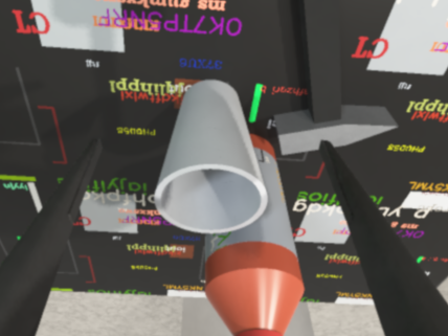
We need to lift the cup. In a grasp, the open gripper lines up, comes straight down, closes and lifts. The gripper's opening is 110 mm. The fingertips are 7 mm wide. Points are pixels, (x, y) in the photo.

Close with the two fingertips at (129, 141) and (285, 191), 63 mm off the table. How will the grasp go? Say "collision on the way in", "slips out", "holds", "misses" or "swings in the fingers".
holds
